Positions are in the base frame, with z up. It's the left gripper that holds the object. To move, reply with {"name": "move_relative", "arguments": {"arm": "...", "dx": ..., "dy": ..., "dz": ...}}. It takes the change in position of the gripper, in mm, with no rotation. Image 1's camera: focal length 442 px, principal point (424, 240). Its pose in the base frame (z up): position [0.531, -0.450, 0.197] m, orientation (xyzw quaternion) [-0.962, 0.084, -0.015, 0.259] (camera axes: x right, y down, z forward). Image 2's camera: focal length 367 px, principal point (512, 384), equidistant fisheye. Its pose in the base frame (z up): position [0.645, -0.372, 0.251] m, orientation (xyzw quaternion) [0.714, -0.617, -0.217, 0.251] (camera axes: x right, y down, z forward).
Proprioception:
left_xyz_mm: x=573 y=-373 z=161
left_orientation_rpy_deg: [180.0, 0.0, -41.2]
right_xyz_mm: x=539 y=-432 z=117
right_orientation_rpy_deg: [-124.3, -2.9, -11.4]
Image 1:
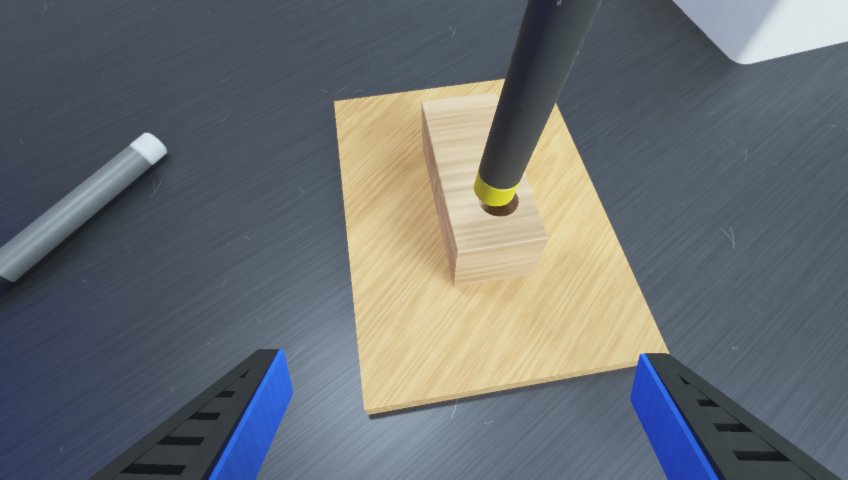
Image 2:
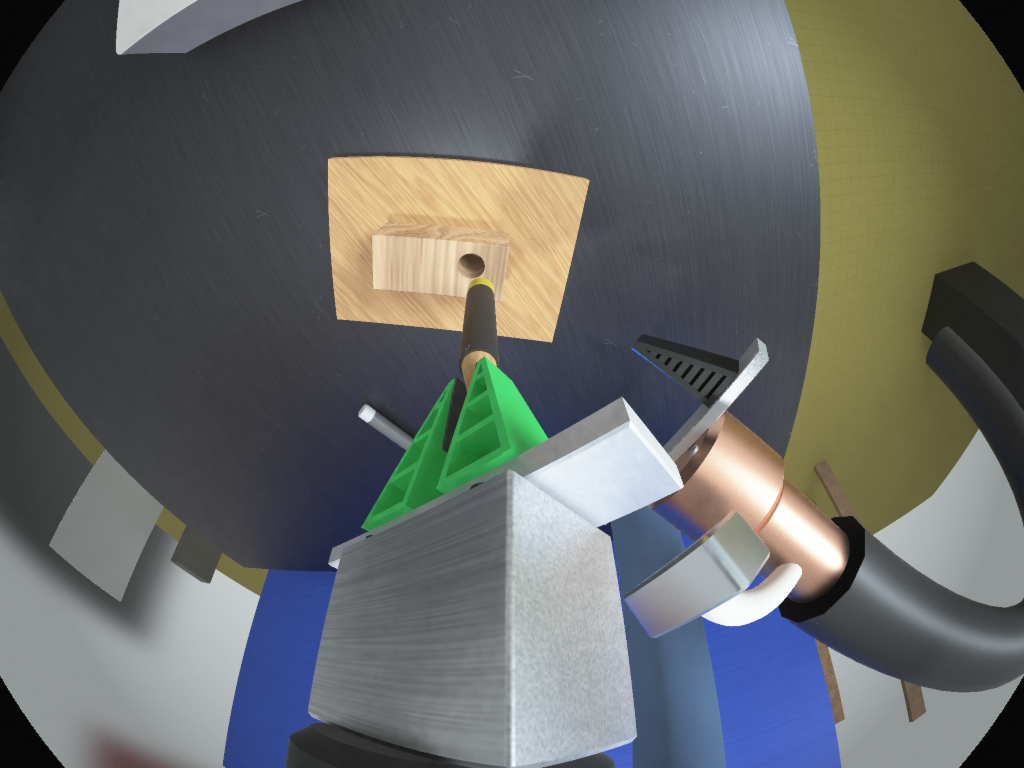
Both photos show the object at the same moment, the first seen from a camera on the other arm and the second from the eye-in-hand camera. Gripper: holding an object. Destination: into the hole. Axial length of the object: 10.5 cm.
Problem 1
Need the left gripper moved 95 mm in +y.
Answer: {"name": "move_relative", "arguments": {"arm": "left", "dx": 0, "dy": 95, "dz": 0}}
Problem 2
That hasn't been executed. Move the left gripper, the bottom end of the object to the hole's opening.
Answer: {"name": "move_relative", "arguments": {"arm": "left", "dx": 6, "dy": 7, "dz": -17}}
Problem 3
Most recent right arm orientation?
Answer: [-124.3, -2.9, -11.4]
